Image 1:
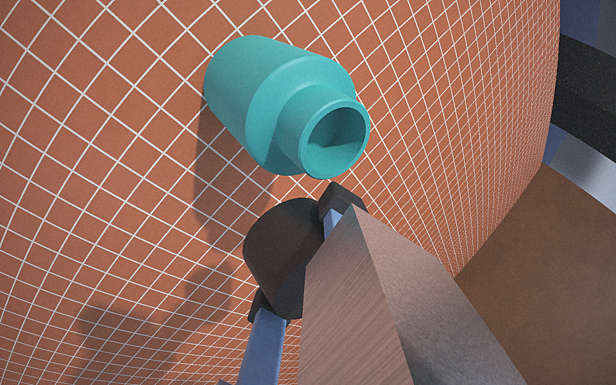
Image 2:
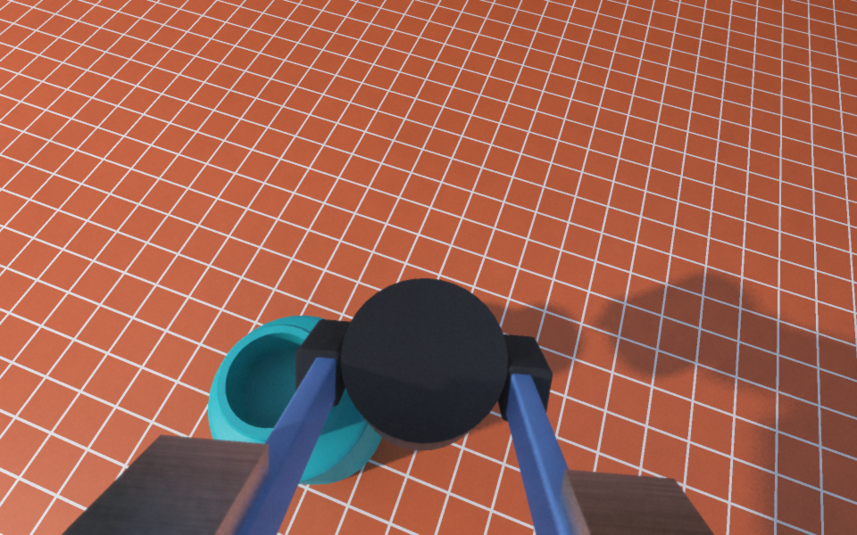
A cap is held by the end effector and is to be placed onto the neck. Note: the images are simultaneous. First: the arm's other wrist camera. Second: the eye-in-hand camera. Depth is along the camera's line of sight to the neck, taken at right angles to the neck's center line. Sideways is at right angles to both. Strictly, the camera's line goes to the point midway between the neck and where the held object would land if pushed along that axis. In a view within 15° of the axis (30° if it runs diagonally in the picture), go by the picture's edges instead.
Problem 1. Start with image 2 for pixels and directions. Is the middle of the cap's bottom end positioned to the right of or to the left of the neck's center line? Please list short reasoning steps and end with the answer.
Leading end at [422, 377], neck at [274, 378]
Gap along the axis ≈ 2.2 mm
Pushed straight on, it lands at [422, 379]
Its miss has a component of 148.6 px to the right
Scale that way ≈ 3.81 px/mm
Offset = 148.6 / 3.81 = 39.0 mm
So: right
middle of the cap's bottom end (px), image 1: [286, 237]
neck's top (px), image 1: [337, 141]
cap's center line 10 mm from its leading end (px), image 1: [300, 255]
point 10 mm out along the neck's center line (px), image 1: [356, 155]
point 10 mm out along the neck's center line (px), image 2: [262, 369]
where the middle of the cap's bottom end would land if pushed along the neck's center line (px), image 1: [283, 233]
